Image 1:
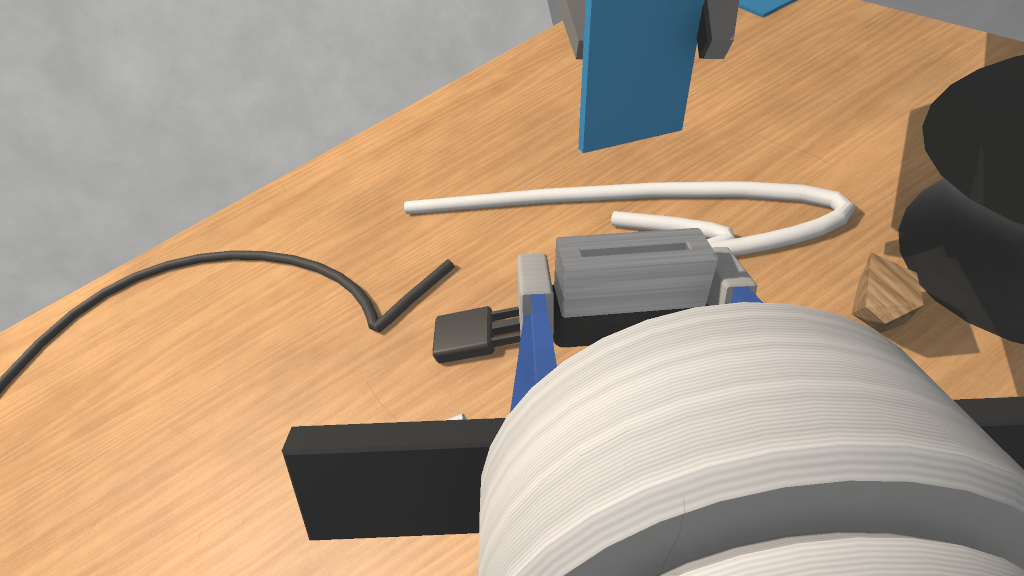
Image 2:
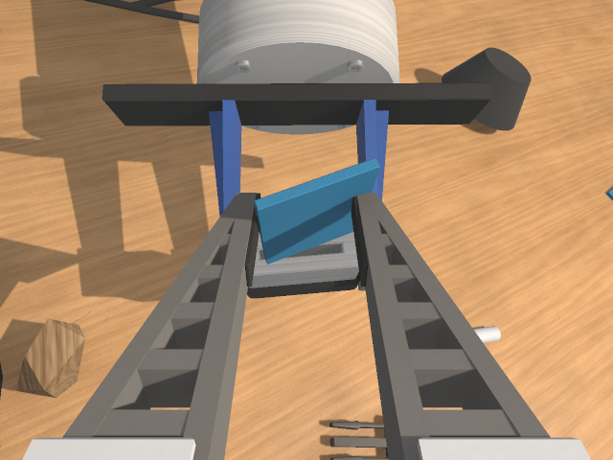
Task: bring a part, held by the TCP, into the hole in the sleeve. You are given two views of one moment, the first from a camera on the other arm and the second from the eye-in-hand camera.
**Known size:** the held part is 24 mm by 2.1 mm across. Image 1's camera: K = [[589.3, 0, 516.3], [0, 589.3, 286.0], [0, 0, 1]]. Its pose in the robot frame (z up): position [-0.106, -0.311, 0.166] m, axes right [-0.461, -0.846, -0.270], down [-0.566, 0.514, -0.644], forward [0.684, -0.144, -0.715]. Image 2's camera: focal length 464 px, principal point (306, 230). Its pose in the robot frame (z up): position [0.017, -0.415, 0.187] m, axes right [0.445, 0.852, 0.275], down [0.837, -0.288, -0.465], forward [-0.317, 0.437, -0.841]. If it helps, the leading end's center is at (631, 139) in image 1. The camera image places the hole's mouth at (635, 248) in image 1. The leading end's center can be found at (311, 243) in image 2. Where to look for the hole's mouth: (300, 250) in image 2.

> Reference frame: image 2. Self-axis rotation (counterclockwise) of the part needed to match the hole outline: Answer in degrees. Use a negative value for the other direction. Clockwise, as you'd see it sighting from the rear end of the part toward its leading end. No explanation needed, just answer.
-17
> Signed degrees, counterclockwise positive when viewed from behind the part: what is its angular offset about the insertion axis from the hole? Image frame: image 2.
+17
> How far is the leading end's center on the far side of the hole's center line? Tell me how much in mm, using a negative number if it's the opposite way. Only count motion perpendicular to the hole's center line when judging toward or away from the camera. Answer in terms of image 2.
-6
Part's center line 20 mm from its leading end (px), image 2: (315, 210)
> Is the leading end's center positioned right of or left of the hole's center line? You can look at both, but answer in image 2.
Right
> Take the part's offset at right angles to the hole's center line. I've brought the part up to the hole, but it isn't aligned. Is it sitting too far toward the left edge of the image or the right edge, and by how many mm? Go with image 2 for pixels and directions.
The right edge, 3 mm
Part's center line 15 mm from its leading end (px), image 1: (639, 68)
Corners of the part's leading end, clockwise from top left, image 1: (578, 149), (676, 126), (682, 130), (582, 153)
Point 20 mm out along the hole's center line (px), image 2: (300, 226)
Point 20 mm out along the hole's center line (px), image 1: (647, 169)
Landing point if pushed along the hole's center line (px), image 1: (619, 233)
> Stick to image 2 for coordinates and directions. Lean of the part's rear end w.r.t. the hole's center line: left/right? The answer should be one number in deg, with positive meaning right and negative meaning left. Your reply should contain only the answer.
1
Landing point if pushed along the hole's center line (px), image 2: (310, 270)
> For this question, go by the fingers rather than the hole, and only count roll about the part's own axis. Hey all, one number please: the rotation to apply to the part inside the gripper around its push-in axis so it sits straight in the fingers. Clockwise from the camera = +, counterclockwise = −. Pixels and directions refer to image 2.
22°
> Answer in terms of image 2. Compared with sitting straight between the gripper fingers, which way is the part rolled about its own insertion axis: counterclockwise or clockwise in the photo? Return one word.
counterclockwise
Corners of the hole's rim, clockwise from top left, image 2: (258, 249), (341, 242), (342, 251), (259, 259)
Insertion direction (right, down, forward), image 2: [-0.01, 0.36, 0.93]
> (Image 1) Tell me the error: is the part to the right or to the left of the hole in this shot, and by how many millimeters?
To the left, 4 millimeters
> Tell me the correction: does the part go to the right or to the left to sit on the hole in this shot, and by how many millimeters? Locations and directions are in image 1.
To the right, 4 millimeters
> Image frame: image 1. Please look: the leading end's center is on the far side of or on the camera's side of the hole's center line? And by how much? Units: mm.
5 mm to the far side
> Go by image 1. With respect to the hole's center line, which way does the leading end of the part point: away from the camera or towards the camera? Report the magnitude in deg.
1° away
